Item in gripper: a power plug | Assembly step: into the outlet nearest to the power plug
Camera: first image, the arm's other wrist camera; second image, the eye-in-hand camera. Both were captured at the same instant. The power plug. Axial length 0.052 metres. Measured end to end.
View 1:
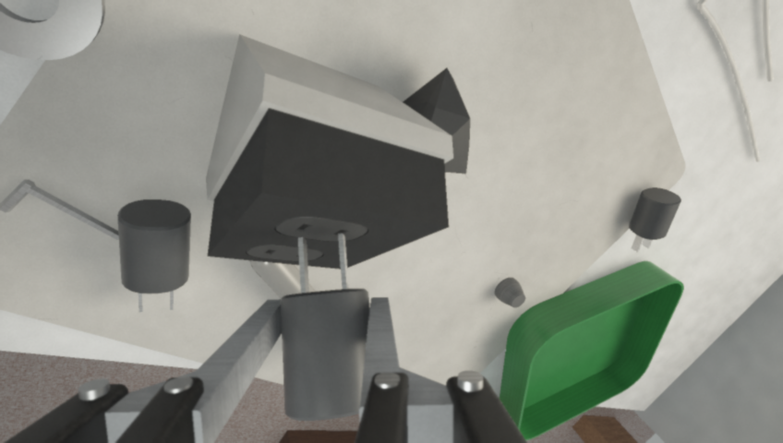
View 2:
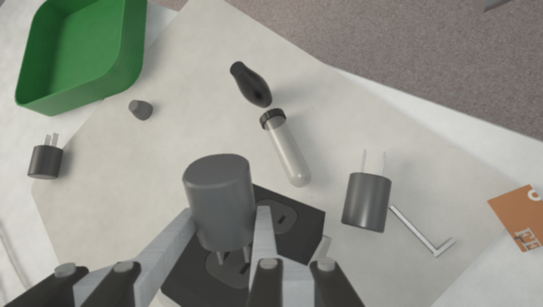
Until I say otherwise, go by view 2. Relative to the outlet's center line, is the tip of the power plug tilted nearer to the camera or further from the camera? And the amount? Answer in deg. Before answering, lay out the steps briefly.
If it were straight, the power plug would be seen about 36° from end-on
It's seen about 43° from end-on
Its rear end leans 43 - 36 = 7° further from the camera, so its tip points nearer to the camera
Answer: nearer, 7°
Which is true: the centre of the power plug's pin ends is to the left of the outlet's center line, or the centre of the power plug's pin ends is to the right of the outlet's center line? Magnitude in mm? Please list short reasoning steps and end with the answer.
Tip at (234, 258), outlet at (234, 261)
Gap along the axis ≈ 1.8 mm
Pushed straight in, it lands at (235, 261)
Its miss has a component of 0.4 px to the right
Scale that way ≈ 2.06 px/mm
Offset = 0.4 / 2.06 = 0.2 mm
Answer: right, 0.2 mm
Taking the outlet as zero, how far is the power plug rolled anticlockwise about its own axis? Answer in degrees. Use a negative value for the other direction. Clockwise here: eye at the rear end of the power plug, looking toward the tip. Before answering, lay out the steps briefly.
Across its tip, its midline runs from (220, 260) to (249, 257)
Matched to the outlet, that would run from (223, 253) to (246, 264)
So it's rolled about 32° anticlockwise
Answer: 32
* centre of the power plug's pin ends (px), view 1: (321, 236)
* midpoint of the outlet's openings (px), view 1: (322, 230)
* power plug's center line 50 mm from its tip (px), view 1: (332, 400)
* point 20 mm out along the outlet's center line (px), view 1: (320, 292)
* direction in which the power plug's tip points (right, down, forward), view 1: [-0.10, -0.97, 0.21]
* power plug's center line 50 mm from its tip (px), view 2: (217, 172)
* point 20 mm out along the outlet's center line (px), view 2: (231, 234)
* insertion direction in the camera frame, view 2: [0.01, 0.83, 0.56]
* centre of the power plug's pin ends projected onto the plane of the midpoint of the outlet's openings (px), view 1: (322, 230)
